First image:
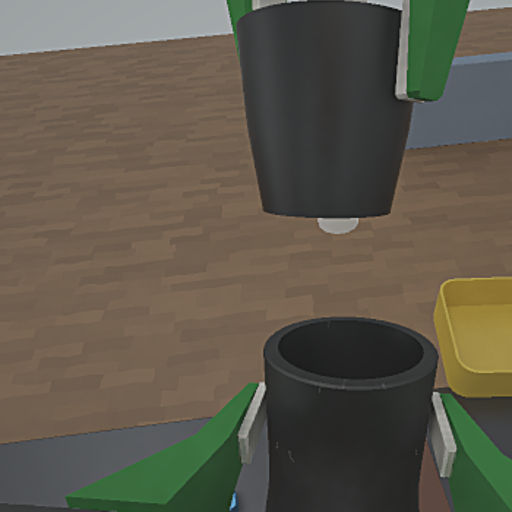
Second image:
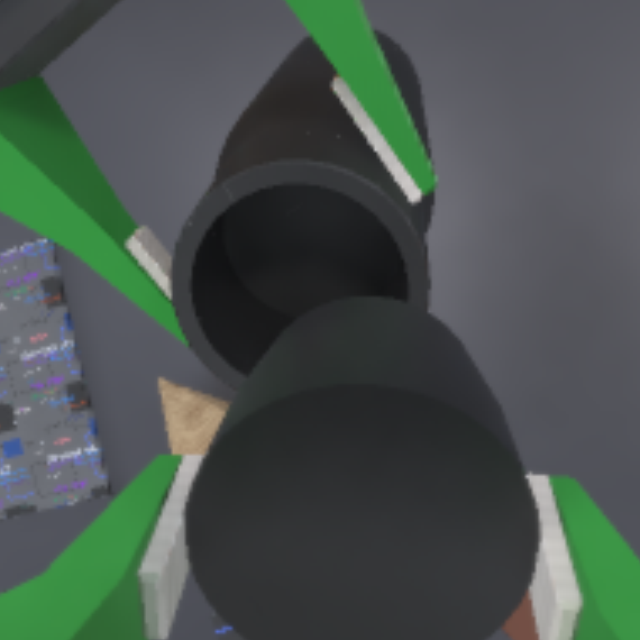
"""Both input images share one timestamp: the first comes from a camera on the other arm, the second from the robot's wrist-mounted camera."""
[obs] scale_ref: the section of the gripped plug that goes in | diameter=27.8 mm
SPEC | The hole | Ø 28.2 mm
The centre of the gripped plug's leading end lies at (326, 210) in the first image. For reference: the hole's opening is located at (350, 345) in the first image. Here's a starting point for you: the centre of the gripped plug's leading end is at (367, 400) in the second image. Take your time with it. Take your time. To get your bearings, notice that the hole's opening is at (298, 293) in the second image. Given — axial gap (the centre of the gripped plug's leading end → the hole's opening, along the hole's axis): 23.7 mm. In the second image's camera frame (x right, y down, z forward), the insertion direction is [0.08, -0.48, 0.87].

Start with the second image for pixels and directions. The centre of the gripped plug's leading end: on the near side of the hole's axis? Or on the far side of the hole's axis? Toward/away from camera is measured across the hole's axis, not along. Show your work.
The second image: leading end at (367, 400), hole at (298, 293)
The first image: leading end at (326, 210), hole at (350, 345)
Let g be the gap along the axis, d the offset away from the second image's camera, and s the offset to the right in the second image
s ≈ 9.8 mm
In the second image it looks 9.2 mm out along the axis: 0.36 g + 0.93 d - 0.11 s = 9.2
In the first image it looks 25.0 mm out along the axis: 0.92 g + 0.29 d + 0.28 s = 25.0
Solving: g = 23.6 mm, d = 1.9 mm
So: far side
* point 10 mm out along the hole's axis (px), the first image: (352, 295)
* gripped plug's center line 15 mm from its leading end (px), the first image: (328, 117)
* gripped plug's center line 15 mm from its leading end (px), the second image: (363, 472)
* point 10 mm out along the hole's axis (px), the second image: (291, 322)
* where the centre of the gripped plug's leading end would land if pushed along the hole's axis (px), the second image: (371, 318)
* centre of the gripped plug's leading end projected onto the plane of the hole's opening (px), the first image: (324, 328)

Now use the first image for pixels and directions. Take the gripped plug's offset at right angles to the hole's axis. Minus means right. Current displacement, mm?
5.4 mm

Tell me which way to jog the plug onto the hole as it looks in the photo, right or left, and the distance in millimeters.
Right, 5.4 millimeters

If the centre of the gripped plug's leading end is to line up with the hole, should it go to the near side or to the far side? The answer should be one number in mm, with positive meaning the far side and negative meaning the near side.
-8.4
